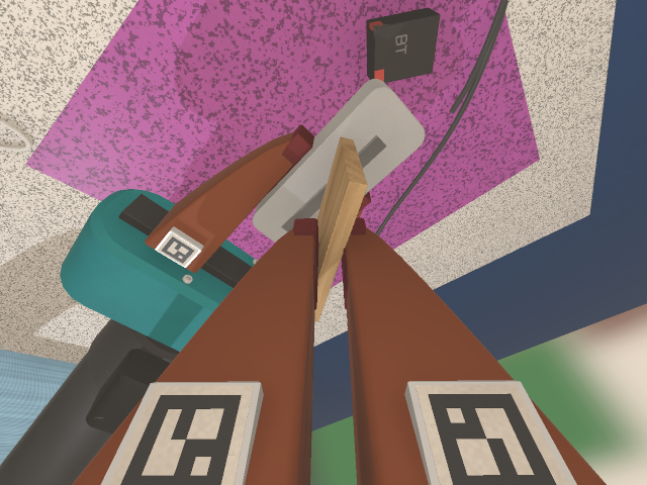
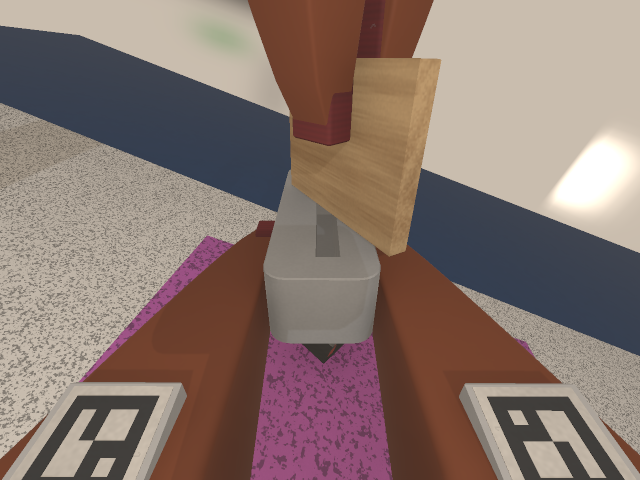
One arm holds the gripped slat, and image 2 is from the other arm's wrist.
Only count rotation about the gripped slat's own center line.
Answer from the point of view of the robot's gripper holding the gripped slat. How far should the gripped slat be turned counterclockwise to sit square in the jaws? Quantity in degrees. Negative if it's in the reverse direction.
+15
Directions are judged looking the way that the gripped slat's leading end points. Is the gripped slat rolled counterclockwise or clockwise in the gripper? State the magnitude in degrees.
clockwise, 15°
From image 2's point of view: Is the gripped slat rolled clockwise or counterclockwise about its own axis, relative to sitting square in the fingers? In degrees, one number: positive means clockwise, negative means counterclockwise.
+15
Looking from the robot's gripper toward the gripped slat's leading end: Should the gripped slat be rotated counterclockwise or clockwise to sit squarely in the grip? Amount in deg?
counterclockwise, 15°
